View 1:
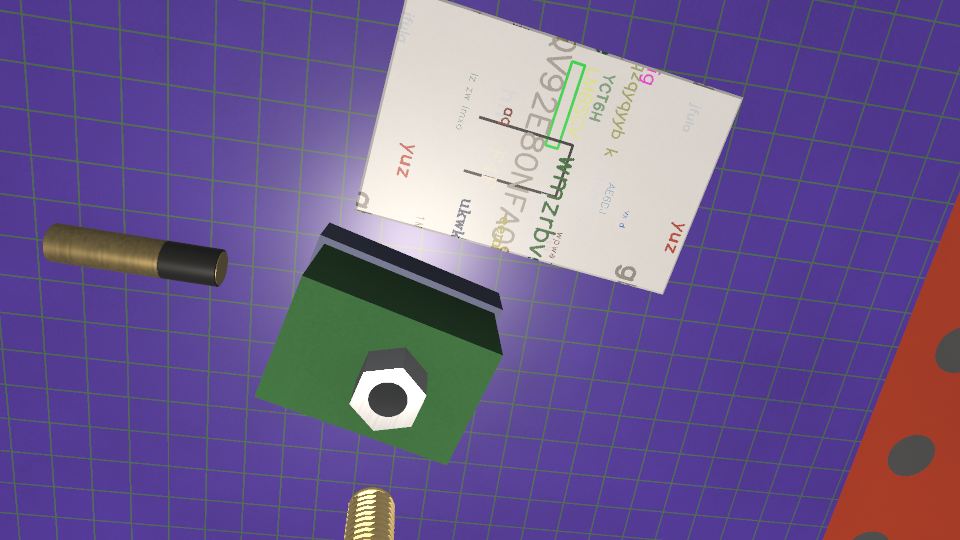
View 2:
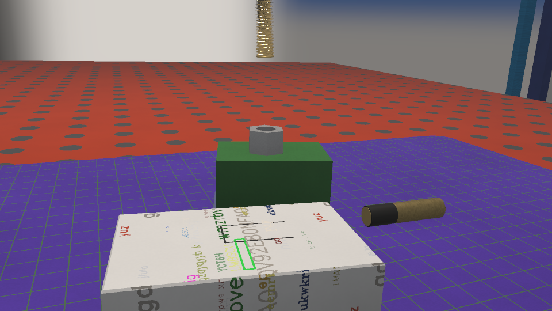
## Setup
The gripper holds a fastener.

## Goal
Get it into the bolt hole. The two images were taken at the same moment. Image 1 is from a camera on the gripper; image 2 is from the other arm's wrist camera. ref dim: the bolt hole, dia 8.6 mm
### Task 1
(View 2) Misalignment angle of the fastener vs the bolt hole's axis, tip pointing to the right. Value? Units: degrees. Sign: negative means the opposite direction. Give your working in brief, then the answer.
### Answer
Tip at (265, 57)
20 mm back along its center line: (264, 8)
If it were straight, that would be at (266, 8)
The difference has a component of 2.3 px to the left
At about 2.39 px/mm, that's 2.3 / 2.39 = 1.0 mm
Its back end leans asin(1.0 / 20) = 3° that way, so its tip points to the right
Answer: 3
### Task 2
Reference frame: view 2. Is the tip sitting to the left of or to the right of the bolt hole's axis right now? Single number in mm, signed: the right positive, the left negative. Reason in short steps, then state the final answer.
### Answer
Tip at (265, 57), bolt hole at (266, 128)
Gap along the axis ≈ 31.0 mm
Pushed straight in, it lands at (263, 127)
Its miss has a component of 2.5 px to the left
Scale that way ≈ 2.24 px/mm
Offset = 2.5 / 2.24 = 1.1 mm
Answer: -1.1
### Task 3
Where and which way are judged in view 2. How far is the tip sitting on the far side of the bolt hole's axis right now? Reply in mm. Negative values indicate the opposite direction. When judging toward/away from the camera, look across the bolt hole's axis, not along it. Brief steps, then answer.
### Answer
View 2: tip at (265, 57), bolt hole at (266, 128)
View 1: tip at (371, 504), bolt hole at (387, 399)
Let g be the gap along the axis, d the offset away from view 2's camera, and s the offset to the right in view 2
s ≈ -1.1 mm
In view 2 it looks 30.8 mm out along the axis: 0.98 g + 0.22 d = 30.8
In view 1 it looks 17.8 mm out along the axis: 0.5 g + 0.82 d - 0.26 s = 17.8
Solving: g = 30.9 mm, d = 2.5 mm
Answer: 2.5
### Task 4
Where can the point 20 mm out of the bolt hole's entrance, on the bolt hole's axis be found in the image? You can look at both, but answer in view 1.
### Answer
(378, 454)
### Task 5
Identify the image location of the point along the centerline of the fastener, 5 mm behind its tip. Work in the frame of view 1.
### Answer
(370, 524)
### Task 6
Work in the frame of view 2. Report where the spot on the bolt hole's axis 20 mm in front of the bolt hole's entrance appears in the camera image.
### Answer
(267, 83)
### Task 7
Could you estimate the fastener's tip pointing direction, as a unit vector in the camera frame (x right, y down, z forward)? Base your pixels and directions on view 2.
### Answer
[0.02, 0.95, 0.31]
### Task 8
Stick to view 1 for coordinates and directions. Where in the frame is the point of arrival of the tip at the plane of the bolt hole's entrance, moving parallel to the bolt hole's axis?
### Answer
(387, 410)
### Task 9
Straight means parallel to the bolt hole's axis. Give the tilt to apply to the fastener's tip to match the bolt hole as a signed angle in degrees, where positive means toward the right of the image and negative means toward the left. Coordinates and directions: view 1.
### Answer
+3°
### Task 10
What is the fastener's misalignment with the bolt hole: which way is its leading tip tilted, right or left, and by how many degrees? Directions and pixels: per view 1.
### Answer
Left, 3 degrees
